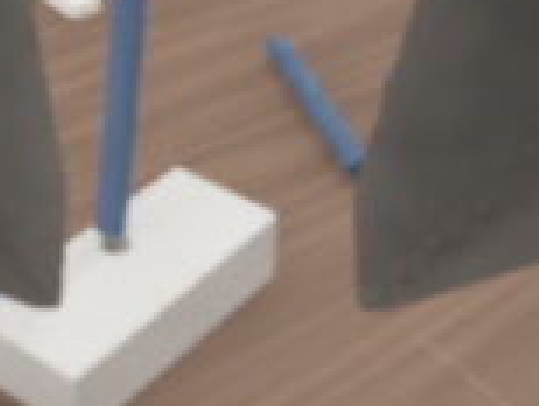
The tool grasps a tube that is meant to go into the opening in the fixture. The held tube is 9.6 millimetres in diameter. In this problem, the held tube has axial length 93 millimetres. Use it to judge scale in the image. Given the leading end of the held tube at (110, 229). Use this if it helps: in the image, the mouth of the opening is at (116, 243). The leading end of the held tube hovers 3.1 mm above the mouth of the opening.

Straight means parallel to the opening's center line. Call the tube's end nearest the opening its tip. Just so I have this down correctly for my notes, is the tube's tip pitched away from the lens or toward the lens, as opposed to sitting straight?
Toward

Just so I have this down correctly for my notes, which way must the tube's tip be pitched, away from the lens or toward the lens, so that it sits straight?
Away

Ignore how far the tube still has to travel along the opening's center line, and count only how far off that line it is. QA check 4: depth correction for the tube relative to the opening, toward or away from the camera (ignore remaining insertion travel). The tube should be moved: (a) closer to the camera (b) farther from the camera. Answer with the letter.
a

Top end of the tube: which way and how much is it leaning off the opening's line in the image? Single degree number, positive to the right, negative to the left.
7°

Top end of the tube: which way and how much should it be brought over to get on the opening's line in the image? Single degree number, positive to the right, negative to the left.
-7°
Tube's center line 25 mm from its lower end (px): (116, 150)
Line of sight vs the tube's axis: 63 degrees
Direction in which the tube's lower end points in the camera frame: [-0.10, 0.87, 0.48]
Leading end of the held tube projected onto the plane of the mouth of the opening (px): (110, 237)
